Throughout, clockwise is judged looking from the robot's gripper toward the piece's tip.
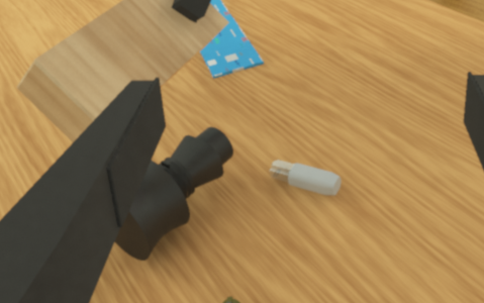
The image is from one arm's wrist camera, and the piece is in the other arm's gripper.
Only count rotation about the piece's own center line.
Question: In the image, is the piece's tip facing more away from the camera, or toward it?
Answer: toward

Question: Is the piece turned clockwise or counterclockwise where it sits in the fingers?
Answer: clockwise
